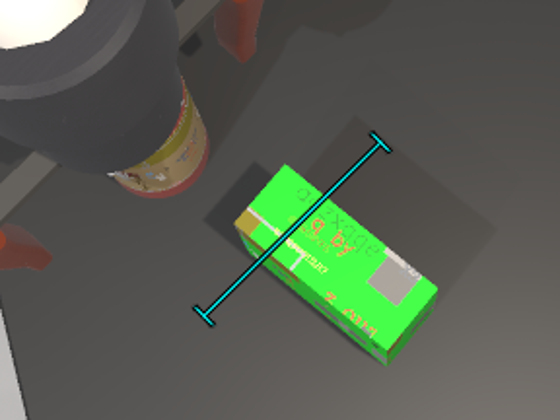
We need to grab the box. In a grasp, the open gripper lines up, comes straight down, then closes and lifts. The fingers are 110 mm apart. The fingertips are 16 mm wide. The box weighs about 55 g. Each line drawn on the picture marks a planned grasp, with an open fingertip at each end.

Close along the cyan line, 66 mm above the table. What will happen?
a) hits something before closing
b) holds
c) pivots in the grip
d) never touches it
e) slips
b
